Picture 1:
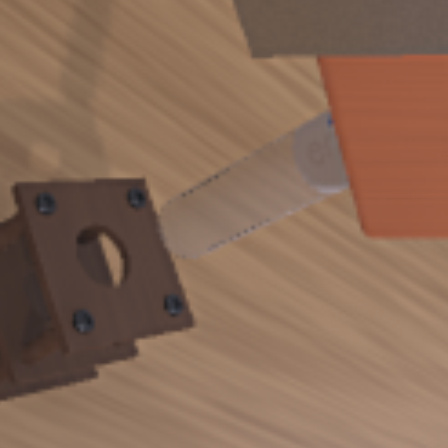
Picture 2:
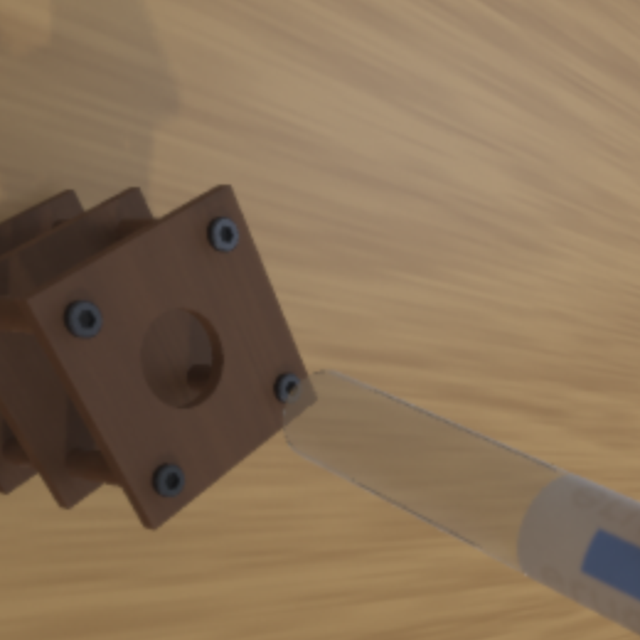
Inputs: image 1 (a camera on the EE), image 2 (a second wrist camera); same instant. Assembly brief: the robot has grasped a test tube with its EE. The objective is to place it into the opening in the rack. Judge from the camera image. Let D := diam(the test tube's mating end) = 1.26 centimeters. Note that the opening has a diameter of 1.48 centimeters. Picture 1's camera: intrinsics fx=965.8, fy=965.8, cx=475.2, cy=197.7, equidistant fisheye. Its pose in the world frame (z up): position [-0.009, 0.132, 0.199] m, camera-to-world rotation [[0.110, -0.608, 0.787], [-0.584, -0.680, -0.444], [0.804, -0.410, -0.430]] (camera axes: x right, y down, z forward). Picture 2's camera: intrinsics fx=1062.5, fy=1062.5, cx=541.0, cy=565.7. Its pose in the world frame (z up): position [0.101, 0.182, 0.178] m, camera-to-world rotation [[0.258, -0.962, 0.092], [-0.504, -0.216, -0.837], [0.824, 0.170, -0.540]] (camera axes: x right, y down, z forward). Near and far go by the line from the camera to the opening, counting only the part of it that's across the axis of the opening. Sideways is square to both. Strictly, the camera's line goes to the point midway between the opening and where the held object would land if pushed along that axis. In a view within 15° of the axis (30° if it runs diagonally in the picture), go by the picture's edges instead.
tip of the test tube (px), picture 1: (182, 229)
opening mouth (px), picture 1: (103, 255)
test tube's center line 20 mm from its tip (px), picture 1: (238, 200)
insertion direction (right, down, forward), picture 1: [-0.80, 0.41, 0.43]
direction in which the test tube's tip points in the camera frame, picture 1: [-0.73, 0.29, 0.61]
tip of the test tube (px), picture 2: (317, 413)
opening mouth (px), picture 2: (183, 358)
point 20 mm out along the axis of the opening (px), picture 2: (276, 368)
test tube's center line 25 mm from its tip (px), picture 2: (439, 472)
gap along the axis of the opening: 2.74 cm
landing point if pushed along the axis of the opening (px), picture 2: (188, 396)
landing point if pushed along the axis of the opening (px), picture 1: (103, 279)
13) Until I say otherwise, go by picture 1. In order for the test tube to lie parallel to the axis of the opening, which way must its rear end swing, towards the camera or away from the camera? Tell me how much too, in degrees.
13° away
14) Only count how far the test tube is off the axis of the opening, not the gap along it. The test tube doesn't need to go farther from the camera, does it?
Yes, it does.
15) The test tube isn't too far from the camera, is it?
No, it isn't.
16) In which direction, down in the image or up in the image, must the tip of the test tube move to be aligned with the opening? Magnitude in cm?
0.43 cm up
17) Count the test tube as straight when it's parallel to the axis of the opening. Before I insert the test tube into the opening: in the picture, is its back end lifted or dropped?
Dropped
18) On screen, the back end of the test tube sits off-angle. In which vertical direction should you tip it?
Up
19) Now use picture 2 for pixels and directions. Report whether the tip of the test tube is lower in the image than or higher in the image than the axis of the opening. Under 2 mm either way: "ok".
lower
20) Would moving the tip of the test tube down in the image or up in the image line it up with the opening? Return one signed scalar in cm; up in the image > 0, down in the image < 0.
0.55
